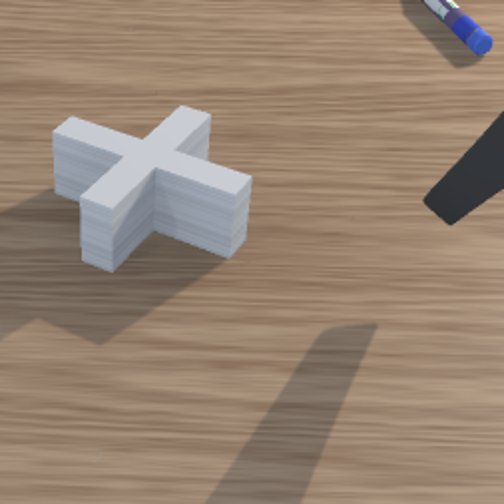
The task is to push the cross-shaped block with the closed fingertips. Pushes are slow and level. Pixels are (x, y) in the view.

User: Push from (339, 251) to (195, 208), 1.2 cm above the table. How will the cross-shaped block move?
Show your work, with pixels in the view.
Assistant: In the view, it goes mostly left.
The center of mass is at (148, 185). Projected to the push's height, it's at (148, 191).
The push's line passes through the center of mass.
Pushing left, through the center of mass, slides it with almost no turn.
Answer: It slides along with almost no turn.
